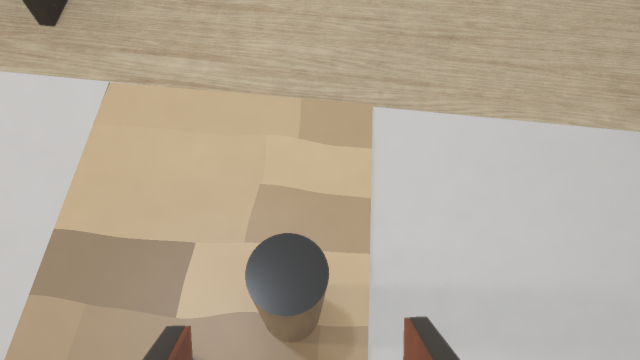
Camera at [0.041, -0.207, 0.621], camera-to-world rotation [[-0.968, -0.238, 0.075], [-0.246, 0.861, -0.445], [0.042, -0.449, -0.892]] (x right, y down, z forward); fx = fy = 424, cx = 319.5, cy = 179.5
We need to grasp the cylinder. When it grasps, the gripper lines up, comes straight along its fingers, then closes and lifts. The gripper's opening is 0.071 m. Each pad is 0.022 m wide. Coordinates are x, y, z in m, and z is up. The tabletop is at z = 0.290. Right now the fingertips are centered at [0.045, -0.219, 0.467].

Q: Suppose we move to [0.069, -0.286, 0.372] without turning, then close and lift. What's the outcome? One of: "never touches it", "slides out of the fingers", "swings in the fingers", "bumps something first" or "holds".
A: holds

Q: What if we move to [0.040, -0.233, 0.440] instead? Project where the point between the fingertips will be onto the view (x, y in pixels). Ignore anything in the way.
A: [319, 325]

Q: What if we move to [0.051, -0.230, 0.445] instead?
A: [290, 324]
